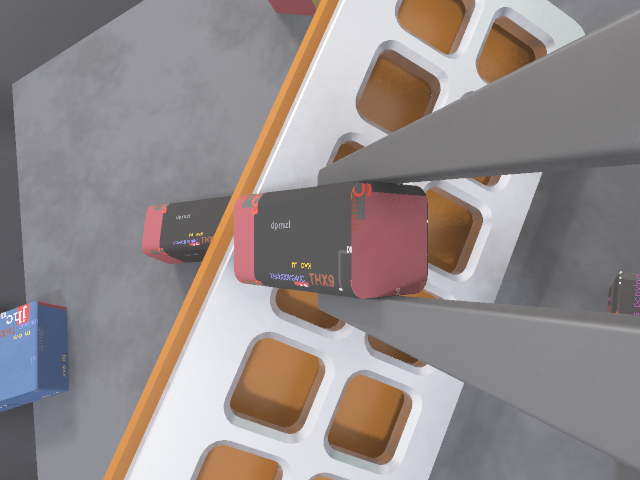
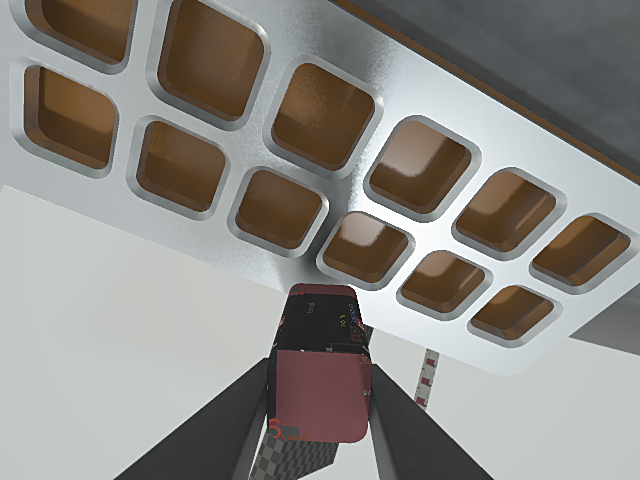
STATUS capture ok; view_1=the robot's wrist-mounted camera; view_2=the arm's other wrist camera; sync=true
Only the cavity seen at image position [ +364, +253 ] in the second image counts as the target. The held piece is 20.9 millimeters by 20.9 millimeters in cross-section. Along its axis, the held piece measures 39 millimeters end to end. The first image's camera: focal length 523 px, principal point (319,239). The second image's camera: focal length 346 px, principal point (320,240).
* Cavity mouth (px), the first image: (324,285)
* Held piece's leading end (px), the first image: (271,239)
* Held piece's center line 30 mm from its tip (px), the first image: (357,239)
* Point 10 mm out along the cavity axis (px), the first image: (337,288)
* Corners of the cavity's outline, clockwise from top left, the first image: (304,231), (373,263), (343,337), (272,307)
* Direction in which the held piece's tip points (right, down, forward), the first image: [-0.64, 0.00, 0.77]
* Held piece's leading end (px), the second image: (321,315)
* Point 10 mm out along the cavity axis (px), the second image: (367,274)
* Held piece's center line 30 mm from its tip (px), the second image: (319,370)
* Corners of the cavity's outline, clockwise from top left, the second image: (350,211), (414,241), (377,290), (317,265)
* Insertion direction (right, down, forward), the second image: [0.04, -0.54, 0.84]
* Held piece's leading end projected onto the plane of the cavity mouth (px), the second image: (322,293)
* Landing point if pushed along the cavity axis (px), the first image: (262,239)
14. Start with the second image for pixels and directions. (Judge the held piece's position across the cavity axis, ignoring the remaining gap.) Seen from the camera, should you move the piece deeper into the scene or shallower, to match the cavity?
Shallower
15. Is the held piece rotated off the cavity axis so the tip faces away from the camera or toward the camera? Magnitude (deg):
Away, 21 deg
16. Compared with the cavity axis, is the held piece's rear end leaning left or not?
No
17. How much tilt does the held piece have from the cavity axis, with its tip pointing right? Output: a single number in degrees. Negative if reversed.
-2
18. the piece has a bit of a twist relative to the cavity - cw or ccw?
ccw
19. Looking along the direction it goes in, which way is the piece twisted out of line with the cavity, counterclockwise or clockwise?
It's twisted 24° counterclockwise out of line.
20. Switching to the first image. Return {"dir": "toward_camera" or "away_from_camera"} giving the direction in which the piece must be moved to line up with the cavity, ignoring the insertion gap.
{"dir": "away_from_camera"}
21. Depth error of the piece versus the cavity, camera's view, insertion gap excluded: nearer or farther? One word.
nearer
